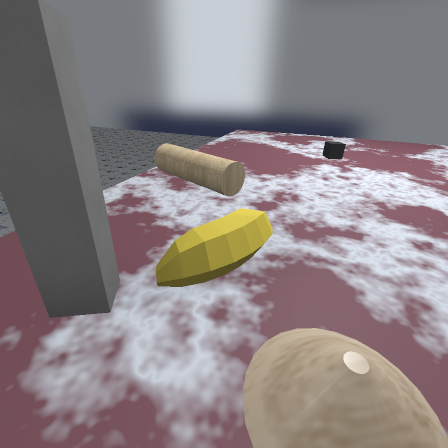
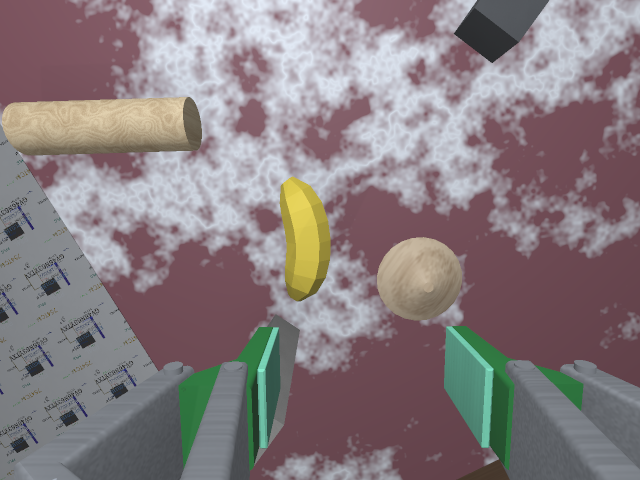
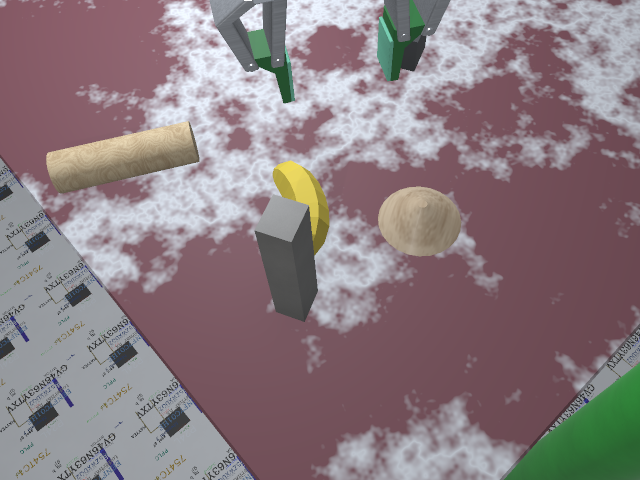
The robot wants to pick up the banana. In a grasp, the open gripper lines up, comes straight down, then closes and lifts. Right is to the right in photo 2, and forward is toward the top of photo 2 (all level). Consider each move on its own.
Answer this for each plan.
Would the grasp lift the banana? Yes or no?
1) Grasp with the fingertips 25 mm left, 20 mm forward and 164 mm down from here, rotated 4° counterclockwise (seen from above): Yes
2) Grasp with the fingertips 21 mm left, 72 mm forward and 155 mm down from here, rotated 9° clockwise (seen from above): No
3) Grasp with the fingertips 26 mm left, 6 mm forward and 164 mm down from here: Yes
